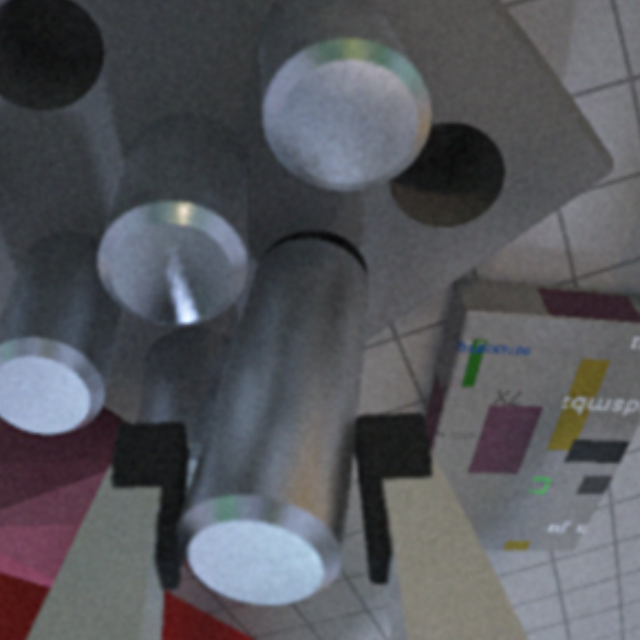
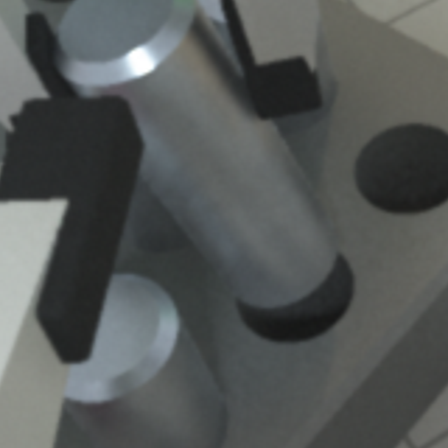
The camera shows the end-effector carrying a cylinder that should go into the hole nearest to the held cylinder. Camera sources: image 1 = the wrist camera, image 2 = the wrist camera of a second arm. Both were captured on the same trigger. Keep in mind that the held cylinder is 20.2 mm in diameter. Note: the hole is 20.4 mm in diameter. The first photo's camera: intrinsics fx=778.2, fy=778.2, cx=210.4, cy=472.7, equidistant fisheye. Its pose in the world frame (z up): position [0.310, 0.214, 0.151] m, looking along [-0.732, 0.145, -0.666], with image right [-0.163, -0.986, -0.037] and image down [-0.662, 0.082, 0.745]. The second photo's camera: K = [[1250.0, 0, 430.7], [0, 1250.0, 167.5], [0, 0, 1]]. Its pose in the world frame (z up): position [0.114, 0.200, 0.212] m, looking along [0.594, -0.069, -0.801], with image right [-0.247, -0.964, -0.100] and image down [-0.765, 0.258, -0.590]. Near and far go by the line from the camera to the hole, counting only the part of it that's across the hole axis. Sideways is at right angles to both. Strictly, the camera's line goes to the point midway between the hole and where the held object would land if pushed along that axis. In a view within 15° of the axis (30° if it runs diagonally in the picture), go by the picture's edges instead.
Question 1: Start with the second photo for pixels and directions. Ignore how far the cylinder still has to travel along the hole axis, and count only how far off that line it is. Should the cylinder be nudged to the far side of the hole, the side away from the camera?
No
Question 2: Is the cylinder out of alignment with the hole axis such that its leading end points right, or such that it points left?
right
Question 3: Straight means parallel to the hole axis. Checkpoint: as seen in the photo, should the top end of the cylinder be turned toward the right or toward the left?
right
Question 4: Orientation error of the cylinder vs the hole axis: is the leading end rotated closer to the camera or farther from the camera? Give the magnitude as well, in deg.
closer, 4 degrees
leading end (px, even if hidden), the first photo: (312, 283)
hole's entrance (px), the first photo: (312, 277)
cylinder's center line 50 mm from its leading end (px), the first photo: (269, 495)
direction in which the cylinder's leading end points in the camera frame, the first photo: [0.20, -0.72, 0.67]
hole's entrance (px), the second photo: (295, 289)
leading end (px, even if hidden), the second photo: (285, 260)
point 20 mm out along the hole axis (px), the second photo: (271, 224)
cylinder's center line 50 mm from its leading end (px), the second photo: (154, 70)
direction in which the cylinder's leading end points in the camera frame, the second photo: [0.27, 0.58, 0.77]
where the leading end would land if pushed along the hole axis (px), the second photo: (291, 277)
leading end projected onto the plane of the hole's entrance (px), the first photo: (310, 266)
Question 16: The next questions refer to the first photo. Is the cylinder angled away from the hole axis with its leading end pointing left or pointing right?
right
